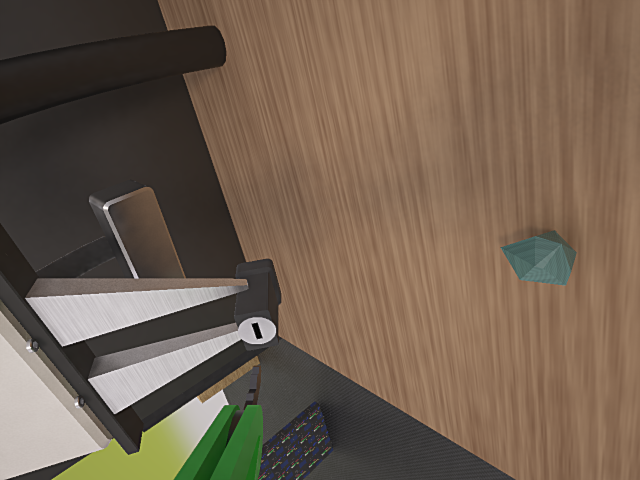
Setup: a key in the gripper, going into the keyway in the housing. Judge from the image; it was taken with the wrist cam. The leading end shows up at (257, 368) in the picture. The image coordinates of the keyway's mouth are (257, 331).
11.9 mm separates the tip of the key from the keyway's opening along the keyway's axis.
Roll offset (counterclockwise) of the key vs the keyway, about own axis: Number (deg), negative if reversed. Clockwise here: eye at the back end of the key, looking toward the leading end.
-9
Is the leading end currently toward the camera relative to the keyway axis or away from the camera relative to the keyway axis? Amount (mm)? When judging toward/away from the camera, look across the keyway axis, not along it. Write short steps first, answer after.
Leading end at (257, 368), keyway at (257, 331)
Gap along the axis ≈ 11.9 mm
Pushed straight in, it lands at (258, 344)
Its miss has a component of 13.0 px away from the camera
Scale that way ≈ 1.79 px/mm
Offset = 13.0 / 1.79 = 7.3 mm
=> 7.3 mm away
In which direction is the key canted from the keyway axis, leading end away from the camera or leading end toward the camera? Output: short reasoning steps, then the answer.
Leading end at (257, 368)
10 mm back along its center line: (253, 389)
If it were straight, that would be at (256, 391)
The difference has a component of 1.6 px toward the camera
At about 1.8 px/mm, that's 1.6 / 1.8 = 0.9 mm
Its back end leans asin(0.9 / 10) = 5° that way, so its leading end points away from the camera
=> away
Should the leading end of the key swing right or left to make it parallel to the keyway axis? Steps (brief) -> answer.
Leading end at (257, 368)
10 mm back along its center line: (253, 389)
If it were straight, that would be at (256, 391)
The difference has a component of 3.3 px left
At about 2.86 px/mm, that's 3.3 / 2.86 = 1.2 mm
Its back end leans asin(1.2 / 10) = 7° that way, so its leading end points right
=> left
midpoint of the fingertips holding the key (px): (246, 427)
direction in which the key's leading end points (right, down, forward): [0.00, -0.45, 0.89]
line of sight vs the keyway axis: 46°
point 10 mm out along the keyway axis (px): (256, 350)
